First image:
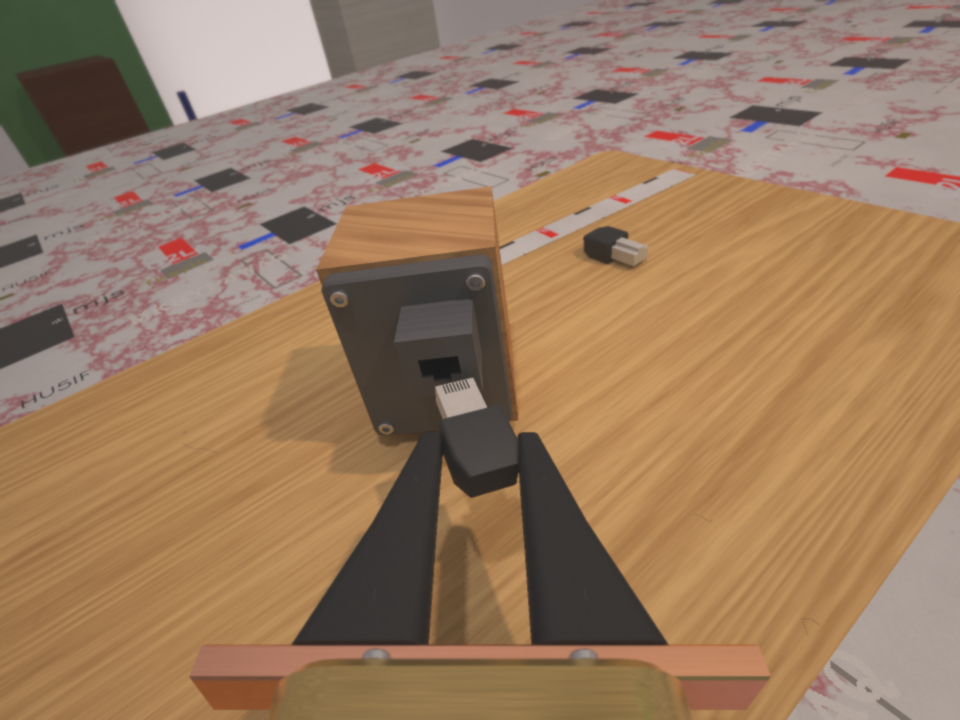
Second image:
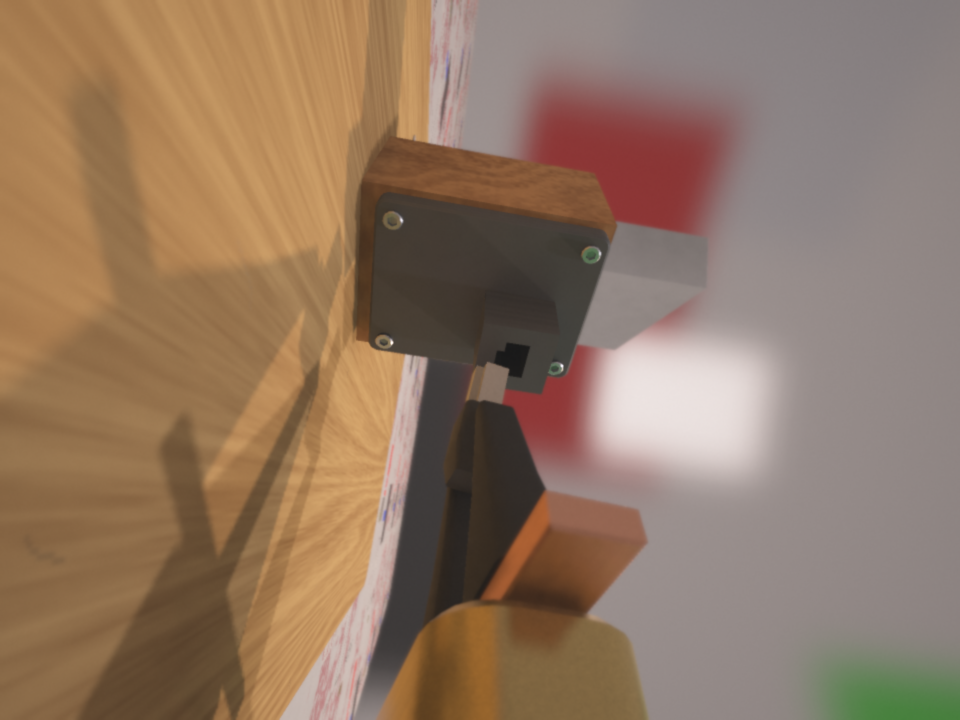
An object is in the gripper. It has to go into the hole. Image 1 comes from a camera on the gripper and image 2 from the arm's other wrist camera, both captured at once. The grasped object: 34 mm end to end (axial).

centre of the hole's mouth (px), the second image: [514, 360]
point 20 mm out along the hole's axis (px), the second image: [515, 405]
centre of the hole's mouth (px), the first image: [439, 367]
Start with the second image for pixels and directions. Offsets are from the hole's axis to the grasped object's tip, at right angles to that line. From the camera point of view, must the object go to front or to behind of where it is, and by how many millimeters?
To front, 2 mm
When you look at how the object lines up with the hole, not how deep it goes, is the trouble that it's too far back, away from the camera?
Yes
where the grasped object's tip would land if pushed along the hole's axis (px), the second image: [492, 366]
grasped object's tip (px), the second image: [492, 375]
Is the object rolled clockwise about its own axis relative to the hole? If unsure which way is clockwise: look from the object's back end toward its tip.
yes
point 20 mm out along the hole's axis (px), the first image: [435, 414]
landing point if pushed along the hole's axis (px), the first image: [454, 380]
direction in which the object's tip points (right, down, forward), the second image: [0.20, -0.79, 0.58]
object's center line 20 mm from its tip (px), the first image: [476, 439]
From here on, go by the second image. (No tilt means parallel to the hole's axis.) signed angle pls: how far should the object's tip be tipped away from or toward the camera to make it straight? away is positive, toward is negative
+17°
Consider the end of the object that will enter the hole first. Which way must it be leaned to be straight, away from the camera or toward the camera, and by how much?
Away from the camera, 17°
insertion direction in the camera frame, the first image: [0.00, -0.63, 0.78]
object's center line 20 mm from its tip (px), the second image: [479, 434]
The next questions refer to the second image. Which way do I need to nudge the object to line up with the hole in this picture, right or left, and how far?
Right, 6 mm
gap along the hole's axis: 4 mm
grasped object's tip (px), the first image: [454, 389]
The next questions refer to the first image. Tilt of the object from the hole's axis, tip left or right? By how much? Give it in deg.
left, 19 deg
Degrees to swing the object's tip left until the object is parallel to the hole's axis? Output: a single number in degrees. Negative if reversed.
-19
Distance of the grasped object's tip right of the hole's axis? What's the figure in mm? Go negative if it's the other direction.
5
